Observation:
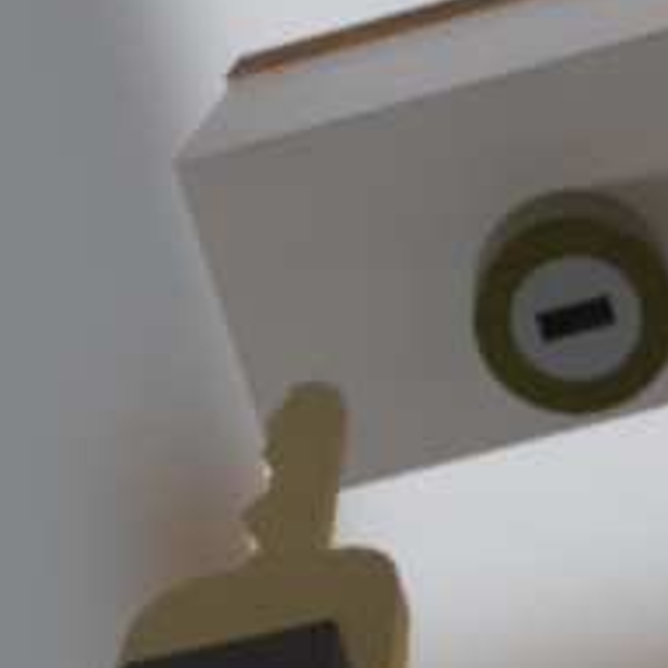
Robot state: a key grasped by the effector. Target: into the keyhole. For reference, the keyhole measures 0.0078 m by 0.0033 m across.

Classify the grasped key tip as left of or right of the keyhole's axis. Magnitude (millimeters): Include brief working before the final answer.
Tip at (309, 394), keyhole at (575, 318)
Gap along the axis ≈ 22.1 mm
Pushed straight in, it lands at (334, 313)
Its miss has a component of 240.9 px left
Scale that way ≈ 9.9 px/mm
Offset = 240.9 / 9.9 = 24.3 mm
=> 24.3 mm left
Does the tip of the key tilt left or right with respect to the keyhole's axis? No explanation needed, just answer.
Left
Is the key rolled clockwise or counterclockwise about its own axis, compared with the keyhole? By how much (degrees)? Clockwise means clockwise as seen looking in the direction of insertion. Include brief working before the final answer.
Across its tip, its midline runs from (298, 397) to (320, 392)
Matched to the keyhole, that would run from (298, 397) to (320, 391)
So it's rolled about 2° clockwise
=> 2° clockwise
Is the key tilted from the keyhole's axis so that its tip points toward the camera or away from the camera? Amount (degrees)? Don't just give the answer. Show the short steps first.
Tip at (309, 394)
30 mm back along its center line: (274, 591)
If it were straight, that would be at (263, 547)
The difference has a component of 44.9 px away from the camera
At about 12.52 px/mm, that's 44.9 / 12.52 = 3.6 mm
Its tail end leans asin(3.6 / 30) = 7° that way, so its tip points toward the camera
=> 7° toward
